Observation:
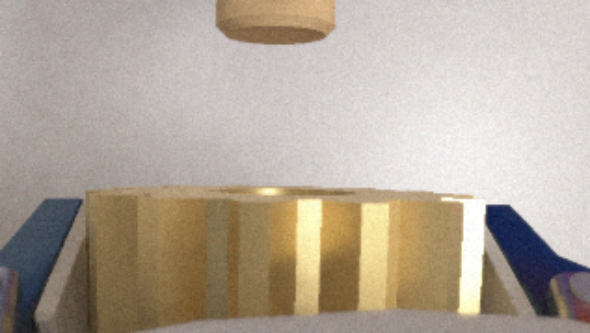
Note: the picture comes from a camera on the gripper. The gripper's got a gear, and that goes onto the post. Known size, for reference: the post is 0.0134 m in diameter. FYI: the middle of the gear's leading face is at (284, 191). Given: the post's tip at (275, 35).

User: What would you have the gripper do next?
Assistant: It's lined up and straight, so push it straight on.
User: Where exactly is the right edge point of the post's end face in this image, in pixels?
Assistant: (326, 36)
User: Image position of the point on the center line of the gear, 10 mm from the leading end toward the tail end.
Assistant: (283, 278)
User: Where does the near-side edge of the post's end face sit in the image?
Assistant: (275, 25)
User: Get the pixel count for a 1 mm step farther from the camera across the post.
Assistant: 1.7
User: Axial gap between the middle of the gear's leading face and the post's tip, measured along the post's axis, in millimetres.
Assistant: 17.6 mm
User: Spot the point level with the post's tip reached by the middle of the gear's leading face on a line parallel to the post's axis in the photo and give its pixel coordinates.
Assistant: (286, 38)
